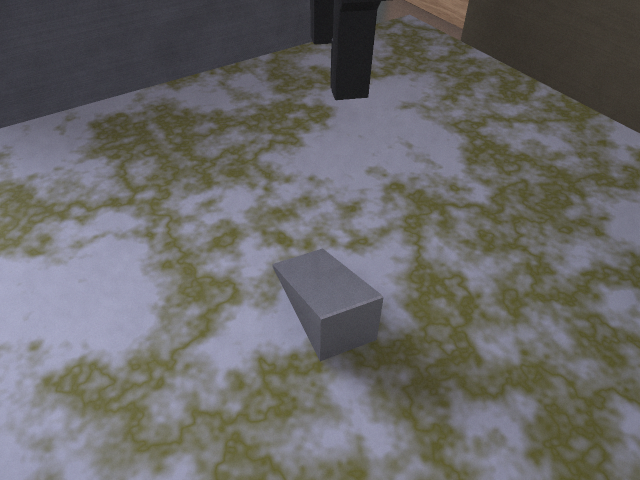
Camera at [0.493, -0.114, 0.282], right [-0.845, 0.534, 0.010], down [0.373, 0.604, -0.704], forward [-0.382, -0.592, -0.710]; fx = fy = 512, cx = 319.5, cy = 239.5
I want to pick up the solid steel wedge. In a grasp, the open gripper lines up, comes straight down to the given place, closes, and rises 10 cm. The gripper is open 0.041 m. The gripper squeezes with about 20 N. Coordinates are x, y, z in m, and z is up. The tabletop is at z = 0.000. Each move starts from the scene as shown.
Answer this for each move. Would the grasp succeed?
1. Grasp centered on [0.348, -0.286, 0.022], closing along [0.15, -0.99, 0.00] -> No
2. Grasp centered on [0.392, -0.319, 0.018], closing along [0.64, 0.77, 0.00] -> No
